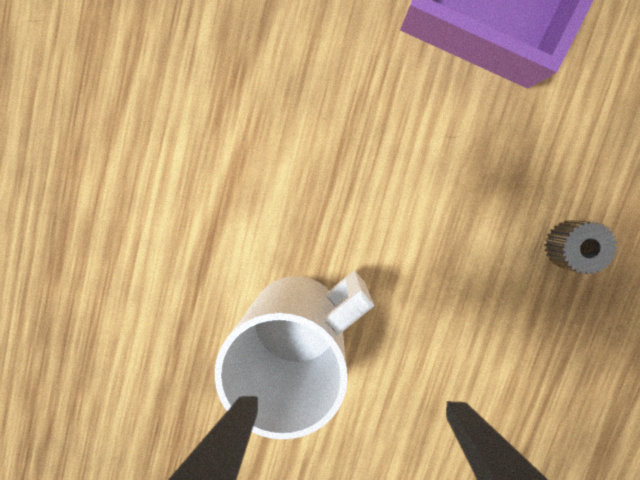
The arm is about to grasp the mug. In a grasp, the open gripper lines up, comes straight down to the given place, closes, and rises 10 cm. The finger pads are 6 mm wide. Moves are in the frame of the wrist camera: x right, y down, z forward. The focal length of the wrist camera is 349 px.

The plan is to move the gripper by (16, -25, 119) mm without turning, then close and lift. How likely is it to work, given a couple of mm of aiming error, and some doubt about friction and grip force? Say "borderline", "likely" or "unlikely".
unlikely

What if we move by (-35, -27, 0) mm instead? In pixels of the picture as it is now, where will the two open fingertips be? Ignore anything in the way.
(153, 321) and (340, 324)

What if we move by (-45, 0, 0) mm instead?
(124, 403) and (310, 408)

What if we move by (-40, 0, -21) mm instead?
(98, 439) and (324, 445)

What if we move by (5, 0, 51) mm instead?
(288, 353) and (418, 356)
